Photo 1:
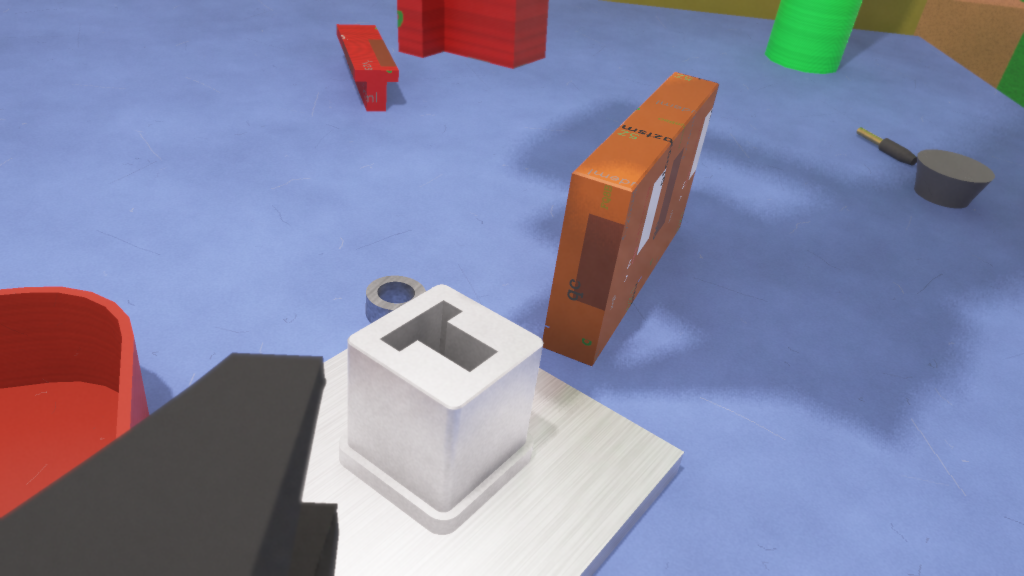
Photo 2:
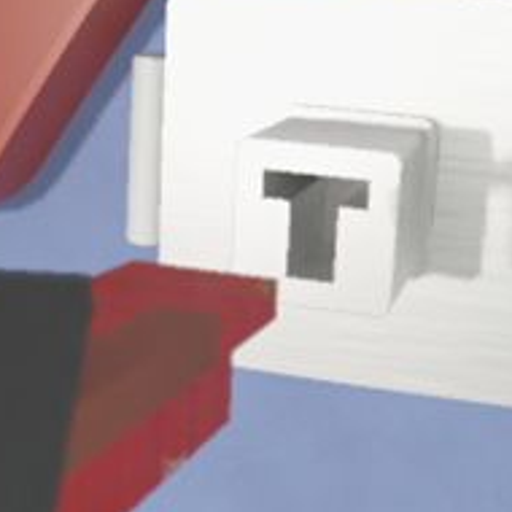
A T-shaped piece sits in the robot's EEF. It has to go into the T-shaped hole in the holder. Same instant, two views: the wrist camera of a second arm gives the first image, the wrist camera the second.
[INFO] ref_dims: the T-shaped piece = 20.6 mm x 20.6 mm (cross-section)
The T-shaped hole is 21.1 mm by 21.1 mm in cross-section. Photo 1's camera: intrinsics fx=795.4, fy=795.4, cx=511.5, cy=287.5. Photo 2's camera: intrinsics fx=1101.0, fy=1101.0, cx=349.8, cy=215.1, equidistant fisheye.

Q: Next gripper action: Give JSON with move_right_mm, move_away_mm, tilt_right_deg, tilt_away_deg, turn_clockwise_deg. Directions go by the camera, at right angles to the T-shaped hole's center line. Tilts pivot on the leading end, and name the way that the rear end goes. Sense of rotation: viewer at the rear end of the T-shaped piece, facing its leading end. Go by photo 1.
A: {"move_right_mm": -1.4, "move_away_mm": -0.5, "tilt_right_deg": 4, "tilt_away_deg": -3, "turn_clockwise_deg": 1}
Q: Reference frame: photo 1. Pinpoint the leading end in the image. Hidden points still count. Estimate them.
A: (482, 51)
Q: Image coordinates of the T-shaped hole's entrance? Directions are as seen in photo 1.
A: (447, 339)
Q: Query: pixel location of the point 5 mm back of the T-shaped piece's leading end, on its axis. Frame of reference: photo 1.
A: (482, 22)
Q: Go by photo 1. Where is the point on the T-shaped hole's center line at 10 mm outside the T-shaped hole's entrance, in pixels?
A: (450, 303)
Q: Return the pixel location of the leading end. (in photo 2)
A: (201, 343)
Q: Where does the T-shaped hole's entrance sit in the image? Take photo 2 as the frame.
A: (312, 227)
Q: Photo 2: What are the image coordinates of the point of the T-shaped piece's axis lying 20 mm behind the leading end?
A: (143, 382)
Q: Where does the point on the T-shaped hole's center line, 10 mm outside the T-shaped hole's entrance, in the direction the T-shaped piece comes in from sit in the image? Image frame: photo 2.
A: (298, 240)
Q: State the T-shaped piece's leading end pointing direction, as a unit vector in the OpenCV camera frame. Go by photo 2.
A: [0.21, -0.12, 0.97]
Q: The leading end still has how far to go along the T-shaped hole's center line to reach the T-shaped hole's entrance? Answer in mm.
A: 64.5 mm
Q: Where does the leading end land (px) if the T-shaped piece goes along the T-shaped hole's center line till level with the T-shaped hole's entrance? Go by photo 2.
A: (319, 232)
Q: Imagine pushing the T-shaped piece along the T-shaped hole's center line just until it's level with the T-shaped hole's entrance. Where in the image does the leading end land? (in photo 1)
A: (454, 338)
